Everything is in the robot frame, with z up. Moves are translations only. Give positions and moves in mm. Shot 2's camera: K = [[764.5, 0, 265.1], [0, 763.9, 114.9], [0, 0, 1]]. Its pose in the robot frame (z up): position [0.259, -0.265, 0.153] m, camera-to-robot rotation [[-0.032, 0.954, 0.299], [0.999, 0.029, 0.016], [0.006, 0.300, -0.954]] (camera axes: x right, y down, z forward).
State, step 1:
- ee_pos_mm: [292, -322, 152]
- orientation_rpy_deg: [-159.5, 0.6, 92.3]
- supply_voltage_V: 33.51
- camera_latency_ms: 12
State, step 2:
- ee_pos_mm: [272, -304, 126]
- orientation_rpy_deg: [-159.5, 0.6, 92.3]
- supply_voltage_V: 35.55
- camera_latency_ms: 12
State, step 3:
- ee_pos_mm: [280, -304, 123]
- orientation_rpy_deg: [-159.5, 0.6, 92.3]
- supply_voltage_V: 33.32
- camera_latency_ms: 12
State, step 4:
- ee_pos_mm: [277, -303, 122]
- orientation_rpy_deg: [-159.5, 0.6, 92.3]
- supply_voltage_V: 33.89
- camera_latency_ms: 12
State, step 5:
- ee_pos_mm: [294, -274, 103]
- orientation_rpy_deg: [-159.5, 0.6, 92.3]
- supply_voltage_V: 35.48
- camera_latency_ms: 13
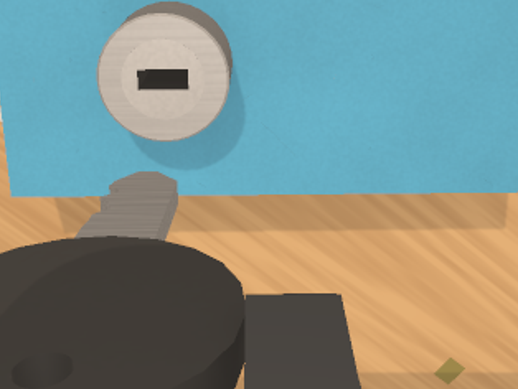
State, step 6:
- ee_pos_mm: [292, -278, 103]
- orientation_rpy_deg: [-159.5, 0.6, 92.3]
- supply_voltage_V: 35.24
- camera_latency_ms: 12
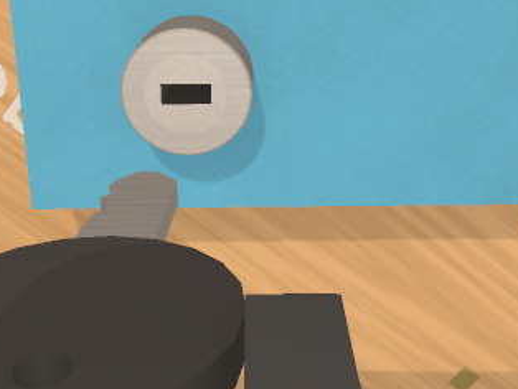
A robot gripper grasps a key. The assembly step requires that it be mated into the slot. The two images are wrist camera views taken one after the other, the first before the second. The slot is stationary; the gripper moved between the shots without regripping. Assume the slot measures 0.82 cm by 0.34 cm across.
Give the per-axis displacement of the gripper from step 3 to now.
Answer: [12, 26, -20]

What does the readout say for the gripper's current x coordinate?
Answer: 292

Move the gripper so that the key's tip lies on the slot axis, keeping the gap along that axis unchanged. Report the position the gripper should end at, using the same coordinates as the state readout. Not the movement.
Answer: [292, -277, 103]

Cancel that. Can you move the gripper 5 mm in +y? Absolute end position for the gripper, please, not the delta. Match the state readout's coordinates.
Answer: [292, -273, 103]
